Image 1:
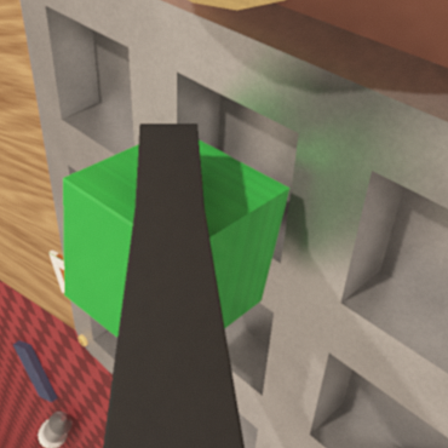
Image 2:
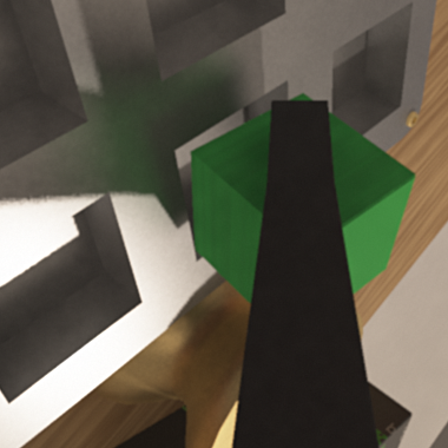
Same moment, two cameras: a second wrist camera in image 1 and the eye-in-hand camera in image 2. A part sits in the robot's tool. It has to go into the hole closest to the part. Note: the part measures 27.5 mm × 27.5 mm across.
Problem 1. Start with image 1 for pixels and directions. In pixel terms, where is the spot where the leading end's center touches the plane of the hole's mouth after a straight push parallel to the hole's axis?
(241, 201)
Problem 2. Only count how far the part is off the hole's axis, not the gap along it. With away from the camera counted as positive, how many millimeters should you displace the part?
-2 mm
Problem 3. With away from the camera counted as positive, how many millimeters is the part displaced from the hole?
2 mm
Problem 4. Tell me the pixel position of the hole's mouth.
(229, 169)
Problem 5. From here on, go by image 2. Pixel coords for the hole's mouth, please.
(241, 172)
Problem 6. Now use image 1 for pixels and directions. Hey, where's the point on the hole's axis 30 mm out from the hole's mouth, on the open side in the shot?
(113, 235)
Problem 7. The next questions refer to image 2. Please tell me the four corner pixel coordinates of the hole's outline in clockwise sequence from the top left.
(175, 150), (287, 79), (291, 189), (196, 261)
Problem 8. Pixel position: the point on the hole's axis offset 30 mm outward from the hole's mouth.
(350, 238)
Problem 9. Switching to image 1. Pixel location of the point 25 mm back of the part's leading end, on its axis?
(132, 267)
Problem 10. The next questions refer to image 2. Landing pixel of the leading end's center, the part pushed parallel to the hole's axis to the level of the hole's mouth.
(225, 159)
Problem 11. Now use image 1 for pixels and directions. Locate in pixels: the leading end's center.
(220, 214)
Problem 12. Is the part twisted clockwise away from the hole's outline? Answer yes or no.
Yes
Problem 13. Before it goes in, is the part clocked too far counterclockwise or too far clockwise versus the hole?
clockwise
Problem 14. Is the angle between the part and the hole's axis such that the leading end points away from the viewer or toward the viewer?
away
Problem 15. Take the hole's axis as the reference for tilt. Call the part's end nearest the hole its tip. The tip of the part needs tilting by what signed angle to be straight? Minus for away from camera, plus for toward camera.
+8°
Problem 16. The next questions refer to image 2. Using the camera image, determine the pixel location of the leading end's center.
(246, 172)
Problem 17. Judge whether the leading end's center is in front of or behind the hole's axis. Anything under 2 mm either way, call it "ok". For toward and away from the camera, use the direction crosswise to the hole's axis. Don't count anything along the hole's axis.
in front
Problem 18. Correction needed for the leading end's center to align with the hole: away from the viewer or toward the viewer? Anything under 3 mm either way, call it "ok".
away
